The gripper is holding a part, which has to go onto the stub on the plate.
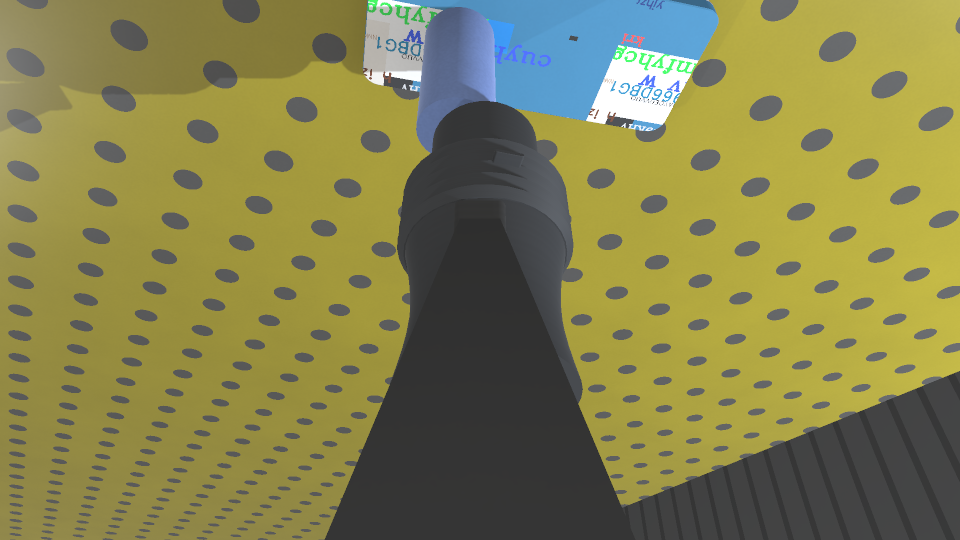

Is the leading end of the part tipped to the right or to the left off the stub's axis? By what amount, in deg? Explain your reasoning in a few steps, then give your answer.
Leading end at (484, 145)
10 mm back along its center line: (484, 171)
If it were straight, that would be at (484, 174)
The difference has a component of 0.1 px to the left
At about 4.35 px/mm, that's 0.1 / 4.35 = 0.0 mm
Its back end leans asin(0.0 / 10) = 0° that way
Answer: 0°
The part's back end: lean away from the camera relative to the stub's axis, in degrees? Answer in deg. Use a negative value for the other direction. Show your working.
If it were straight, the part would be seen about 41° from end-on
It's seen about 37° from end-on
Its back end leans 41 - 37 = 4° nearer to the camera, so its leading end points further from the camera
Answer: -4
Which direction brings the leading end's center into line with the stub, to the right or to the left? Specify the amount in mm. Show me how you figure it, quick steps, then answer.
Leading end at (484, 145), stub at (456, 131)
Gap along the axis ≈ 2.8 mm
Pushed straight on, it lands at (484, 137)
Its miss has a component of 28.3 px to the right
Scale that way ≈ 4.14 px/mm
Offset = 28.3 / 4.14 = 6.8 mm
Answer: 6.8 mm left
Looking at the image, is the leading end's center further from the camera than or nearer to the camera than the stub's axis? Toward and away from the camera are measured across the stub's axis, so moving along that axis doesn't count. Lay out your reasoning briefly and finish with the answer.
Leading end at (484, 145), stub at (456, 131)
Gap along the axis ≈ 2.8 mm
Pushed straight on, it lands at (484, 137)
Its miss has a component of 5.9 px further from the camera
Scale that way ≈ 3.26 px/mm
Offset = 5.9 / 3.26 = 1.8 mm
Answer: further
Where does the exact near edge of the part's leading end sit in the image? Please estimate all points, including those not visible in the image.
(486, 100)
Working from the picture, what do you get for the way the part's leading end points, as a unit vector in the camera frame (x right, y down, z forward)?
[0.00, -0.75, 0.67]
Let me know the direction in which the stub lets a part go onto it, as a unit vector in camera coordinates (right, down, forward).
[0.00, -0.79, 0.62]
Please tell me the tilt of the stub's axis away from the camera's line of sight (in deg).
39
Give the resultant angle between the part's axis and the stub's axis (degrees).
4
